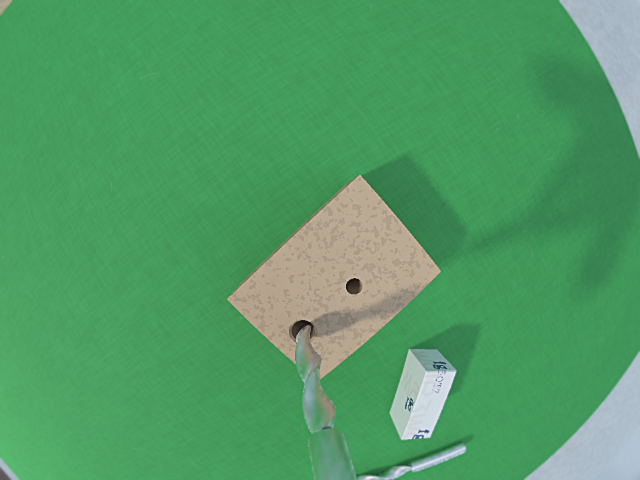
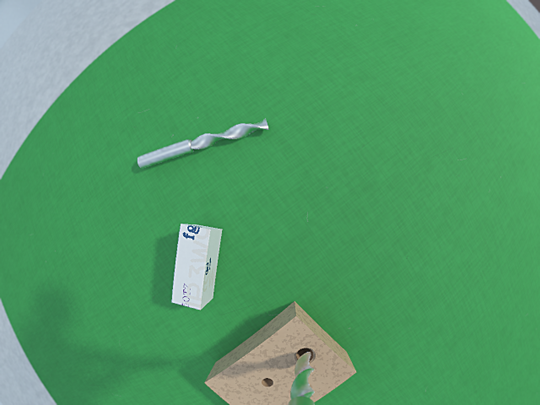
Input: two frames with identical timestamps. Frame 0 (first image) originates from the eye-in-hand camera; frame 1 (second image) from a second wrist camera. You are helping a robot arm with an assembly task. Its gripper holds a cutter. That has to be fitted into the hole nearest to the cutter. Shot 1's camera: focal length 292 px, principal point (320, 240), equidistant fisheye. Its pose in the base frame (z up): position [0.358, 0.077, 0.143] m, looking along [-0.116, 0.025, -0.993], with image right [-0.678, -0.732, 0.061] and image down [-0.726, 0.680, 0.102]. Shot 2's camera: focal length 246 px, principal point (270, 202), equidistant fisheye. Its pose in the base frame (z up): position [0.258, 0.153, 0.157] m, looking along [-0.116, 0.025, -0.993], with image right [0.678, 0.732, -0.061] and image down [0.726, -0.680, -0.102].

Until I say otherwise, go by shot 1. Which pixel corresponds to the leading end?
(303, 334)
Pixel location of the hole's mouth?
(303, 331)
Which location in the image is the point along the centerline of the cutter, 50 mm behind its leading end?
(323, 428)
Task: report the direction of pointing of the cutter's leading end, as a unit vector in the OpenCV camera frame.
[-0.16, -0.26, 0.95]
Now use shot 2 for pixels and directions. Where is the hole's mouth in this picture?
(304, 356)
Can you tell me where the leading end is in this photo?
(305, 358)
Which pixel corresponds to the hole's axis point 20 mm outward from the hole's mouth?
(307, 374)
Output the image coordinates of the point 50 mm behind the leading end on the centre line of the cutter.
(301, 401)
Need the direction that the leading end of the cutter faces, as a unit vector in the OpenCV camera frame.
[0.16, 0.26, 0.95]
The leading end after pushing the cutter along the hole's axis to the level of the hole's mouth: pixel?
(304, 356)
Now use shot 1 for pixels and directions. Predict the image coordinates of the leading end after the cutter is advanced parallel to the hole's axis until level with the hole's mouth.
(303, 331)
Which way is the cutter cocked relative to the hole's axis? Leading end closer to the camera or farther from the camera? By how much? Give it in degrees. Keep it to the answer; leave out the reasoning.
Closer, 10 deg
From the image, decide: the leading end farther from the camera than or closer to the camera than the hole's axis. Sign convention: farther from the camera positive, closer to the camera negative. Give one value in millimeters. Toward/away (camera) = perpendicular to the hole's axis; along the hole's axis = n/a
0.0
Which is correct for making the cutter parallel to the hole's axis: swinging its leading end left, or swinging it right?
Right
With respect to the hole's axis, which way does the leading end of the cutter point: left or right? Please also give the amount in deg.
Left, 6 deg
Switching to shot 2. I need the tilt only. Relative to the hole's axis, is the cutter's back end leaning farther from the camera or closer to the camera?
Closer
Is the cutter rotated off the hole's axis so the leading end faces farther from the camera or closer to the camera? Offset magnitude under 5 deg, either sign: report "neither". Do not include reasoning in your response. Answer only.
Farther
